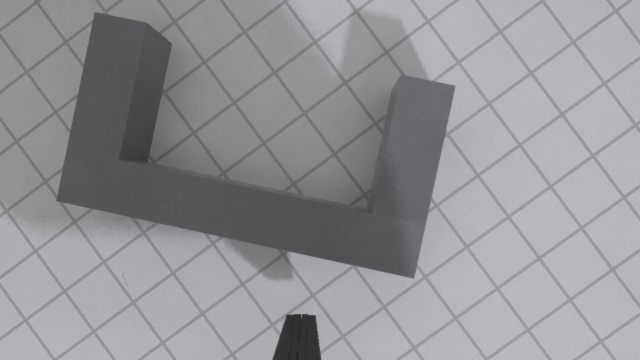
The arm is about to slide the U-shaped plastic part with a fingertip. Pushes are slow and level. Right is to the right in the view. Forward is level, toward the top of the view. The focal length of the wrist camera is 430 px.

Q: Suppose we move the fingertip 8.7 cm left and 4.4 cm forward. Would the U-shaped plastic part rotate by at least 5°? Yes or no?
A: No

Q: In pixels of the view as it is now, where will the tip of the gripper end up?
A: [43, 190]

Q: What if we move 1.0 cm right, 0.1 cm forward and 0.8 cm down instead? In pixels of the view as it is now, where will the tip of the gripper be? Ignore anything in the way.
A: [333, 311]
